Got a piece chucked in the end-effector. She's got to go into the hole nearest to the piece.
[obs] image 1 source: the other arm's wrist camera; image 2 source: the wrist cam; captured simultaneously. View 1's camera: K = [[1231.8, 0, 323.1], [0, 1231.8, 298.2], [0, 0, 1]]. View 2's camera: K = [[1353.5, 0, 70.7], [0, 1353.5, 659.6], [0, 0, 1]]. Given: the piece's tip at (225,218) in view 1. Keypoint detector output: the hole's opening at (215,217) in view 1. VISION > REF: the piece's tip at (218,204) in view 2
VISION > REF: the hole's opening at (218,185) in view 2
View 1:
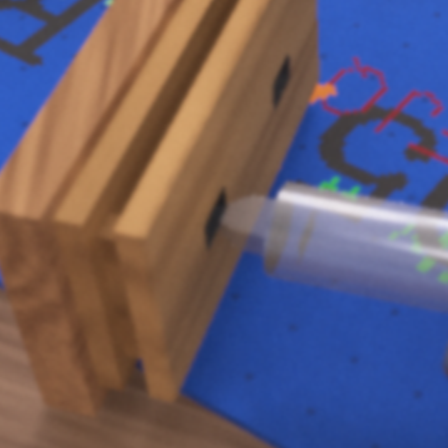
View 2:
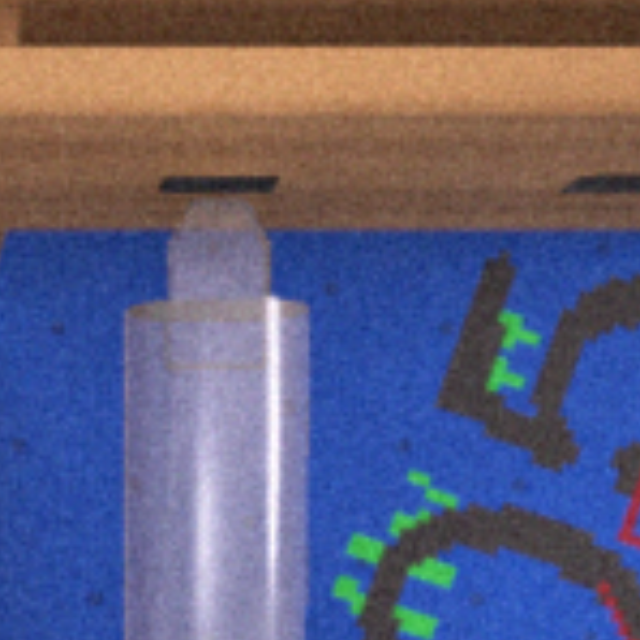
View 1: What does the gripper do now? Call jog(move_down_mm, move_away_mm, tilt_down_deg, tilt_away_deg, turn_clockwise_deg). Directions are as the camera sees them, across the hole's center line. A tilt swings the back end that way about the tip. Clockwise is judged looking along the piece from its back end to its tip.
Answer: jog(0.1, 0.2, 0, 0, 0)
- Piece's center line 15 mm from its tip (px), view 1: (366,246)
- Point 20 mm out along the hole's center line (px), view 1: (405,255)
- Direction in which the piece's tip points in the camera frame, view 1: [-0.96, -0.20, 0.20]
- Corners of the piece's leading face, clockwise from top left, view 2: (191,200), (248,200), (244,207), (188,208)
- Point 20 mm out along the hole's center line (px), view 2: (215,551)
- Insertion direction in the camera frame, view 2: [0.00, -1.00, -0.09]
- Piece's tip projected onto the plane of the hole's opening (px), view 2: (218,183)
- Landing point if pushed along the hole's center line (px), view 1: (215,216)
